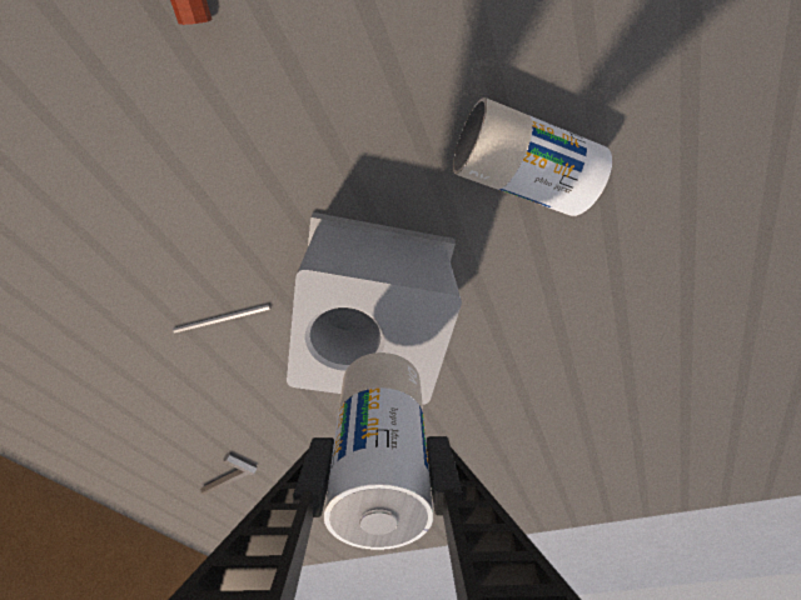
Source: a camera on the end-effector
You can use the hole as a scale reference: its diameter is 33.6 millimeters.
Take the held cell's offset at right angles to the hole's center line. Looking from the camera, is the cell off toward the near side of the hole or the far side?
Far side
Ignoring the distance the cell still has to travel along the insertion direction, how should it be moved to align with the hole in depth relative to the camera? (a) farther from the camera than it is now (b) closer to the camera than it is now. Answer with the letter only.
b
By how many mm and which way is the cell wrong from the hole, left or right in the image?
17.9 mm right
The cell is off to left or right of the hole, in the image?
Right
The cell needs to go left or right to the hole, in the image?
Left
